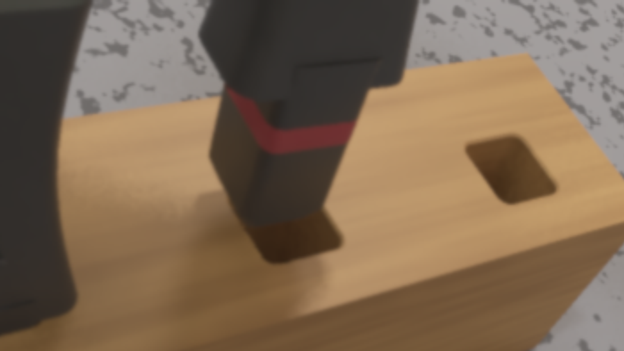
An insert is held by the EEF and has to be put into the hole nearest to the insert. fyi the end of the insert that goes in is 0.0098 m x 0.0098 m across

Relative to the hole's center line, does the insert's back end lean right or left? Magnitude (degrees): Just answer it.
0°
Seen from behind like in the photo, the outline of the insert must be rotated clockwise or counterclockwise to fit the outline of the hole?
counterclockwise
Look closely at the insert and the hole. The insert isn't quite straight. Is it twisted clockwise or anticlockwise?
clockwise
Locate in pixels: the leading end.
(262, 195)
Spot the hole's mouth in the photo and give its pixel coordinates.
(286, 219)
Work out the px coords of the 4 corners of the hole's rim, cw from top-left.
(223, 192), (303, 176), (347, 245), (268, 265)
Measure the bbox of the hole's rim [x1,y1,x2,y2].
[223, 176, 347, 265]
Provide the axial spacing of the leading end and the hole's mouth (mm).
2.2 mm
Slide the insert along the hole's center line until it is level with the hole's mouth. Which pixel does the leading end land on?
(257, 210)
